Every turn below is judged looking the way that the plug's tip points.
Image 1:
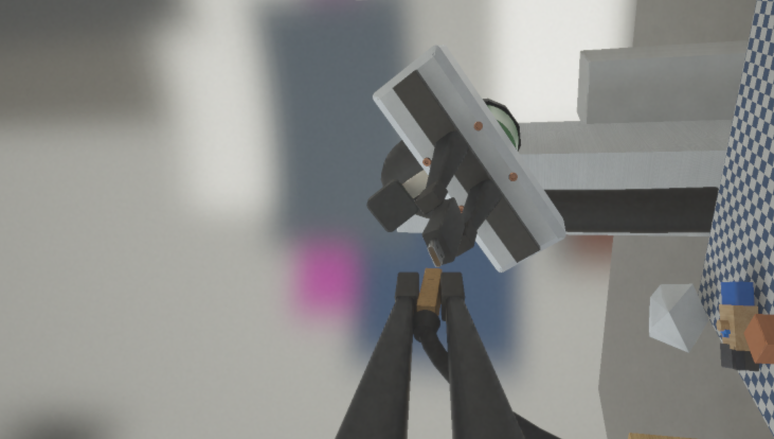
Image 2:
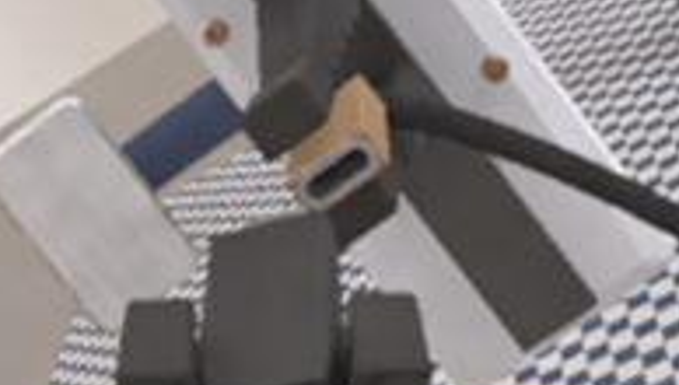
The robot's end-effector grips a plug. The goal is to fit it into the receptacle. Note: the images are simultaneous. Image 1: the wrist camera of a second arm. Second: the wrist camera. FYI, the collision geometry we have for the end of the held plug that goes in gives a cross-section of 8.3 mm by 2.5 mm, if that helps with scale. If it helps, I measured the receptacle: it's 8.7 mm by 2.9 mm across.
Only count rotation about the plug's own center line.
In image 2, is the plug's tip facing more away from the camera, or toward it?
Away

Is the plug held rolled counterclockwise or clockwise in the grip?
Counterclockwise

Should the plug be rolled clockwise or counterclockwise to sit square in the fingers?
Clockwise
